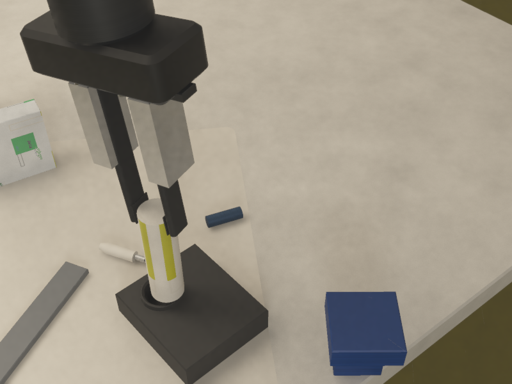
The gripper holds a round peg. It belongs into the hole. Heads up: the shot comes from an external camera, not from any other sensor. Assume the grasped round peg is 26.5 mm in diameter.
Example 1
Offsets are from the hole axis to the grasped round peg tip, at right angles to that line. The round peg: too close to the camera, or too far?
Too close
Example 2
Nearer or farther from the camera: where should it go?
farther
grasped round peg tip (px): [167, 289]
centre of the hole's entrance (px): [161, 290]
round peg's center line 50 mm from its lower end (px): [161, 247]
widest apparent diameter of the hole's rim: 35 px
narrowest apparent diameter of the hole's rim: 27 px
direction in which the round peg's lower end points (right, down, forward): [0.00, 0.72, 0.70]
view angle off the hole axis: 38 degrees
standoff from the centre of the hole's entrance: 6 mm
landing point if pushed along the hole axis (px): [168, 293]
